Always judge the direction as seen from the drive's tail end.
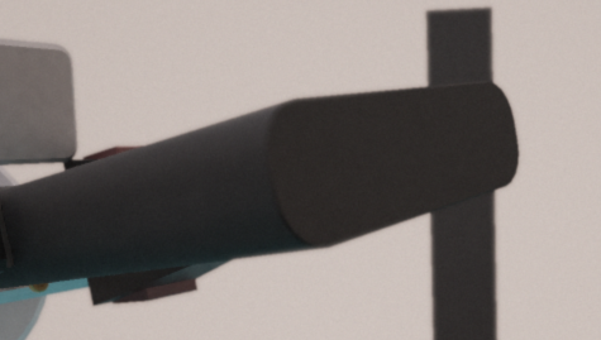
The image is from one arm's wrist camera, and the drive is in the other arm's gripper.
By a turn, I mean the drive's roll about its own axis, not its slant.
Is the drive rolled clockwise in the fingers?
Yes
